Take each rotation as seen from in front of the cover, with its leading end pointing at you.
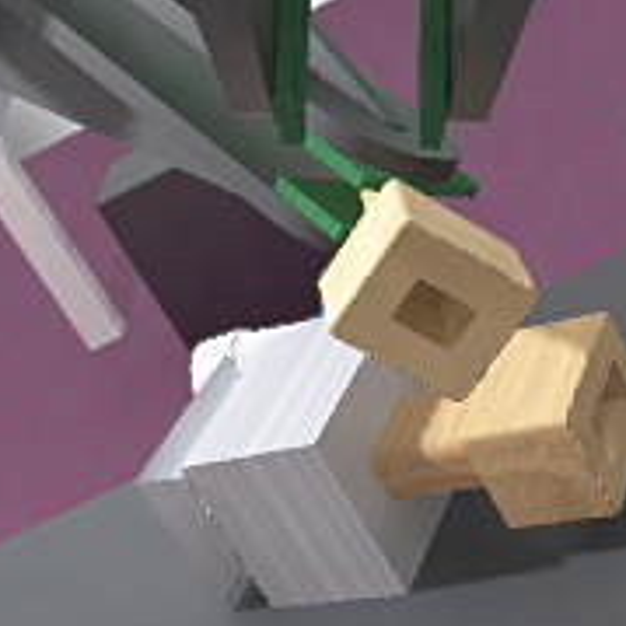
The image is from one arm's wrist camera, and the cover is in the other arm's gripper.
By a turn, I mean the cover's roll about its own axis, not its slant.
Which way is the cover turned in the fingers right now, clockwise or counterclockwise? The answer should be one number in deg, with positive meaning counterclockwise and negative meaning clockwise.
-10
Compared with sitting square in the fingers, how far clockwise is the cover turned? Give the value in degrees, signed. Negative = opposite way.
10
